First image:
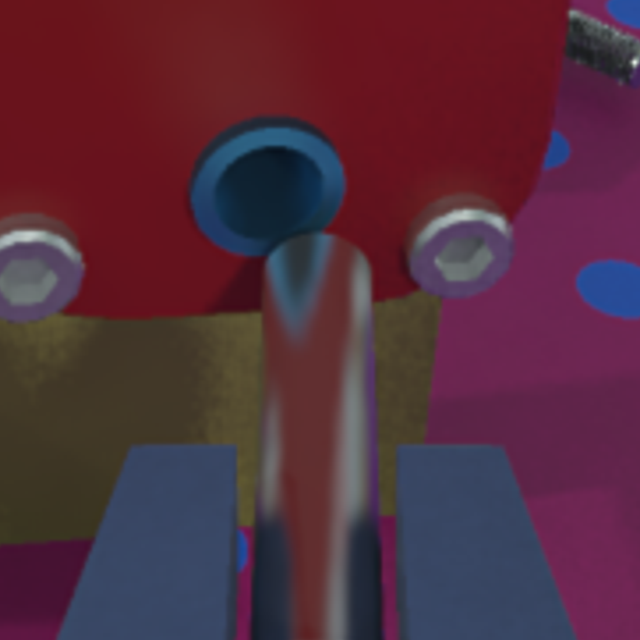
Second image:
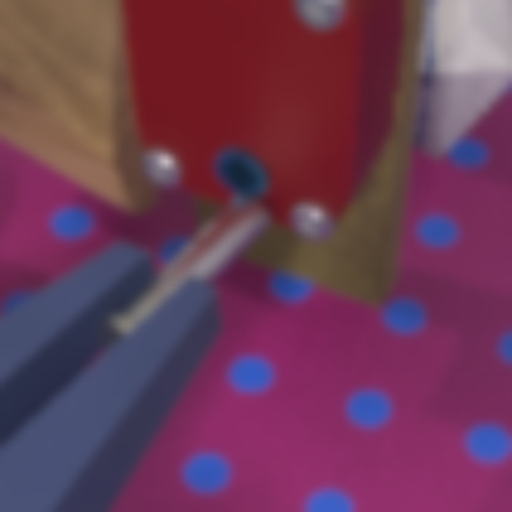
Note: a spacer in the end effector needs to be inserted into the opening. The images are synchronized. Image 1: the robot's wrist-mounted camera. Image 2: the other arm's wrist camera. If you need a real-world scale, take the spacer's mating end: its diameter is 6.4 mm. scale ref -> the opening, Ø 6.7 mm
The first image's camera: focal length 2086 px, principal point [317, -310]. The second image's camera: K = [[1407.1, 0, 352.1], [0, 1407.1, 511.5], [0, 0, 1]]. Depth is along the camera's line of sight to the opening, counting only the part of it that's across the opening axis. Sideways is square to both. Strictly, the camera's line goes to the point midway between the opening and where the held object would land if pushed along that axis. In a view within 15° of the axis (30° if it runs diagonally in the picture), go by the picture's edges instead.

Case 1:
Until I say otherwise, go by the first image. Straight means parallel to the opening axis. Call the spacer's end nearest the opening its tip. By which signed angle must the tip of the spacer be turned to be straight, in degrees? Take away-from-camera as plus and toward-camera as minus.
-4°
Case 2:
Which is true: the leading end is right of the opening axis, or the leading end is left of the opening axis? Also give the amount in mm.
Right, 1.4 mm
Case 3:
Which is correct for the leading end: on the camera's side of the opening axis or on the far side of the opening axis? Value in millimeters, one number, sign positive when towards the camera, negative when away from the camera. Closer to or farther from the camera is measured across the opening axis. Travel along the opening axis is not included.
-5.3
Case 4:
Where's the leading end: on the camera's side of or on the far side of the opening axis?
Far side
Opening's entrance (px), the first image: [269, 193]
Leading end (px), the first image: [317, 278]
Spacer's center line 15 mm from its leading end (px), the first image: [317, 458]
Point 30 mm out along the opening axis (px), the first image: [372, 590]
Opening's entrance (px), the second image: [240, 175]
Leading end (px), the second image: [252, 211]
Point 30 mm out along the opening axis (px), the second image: [150, 312]
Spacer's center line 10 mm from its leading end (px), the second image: [214, 249]
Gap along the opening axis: 2.1 mm
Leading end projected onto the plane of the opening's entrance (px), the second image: [257, 202]
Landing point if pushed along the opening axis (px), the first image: [310, 256]
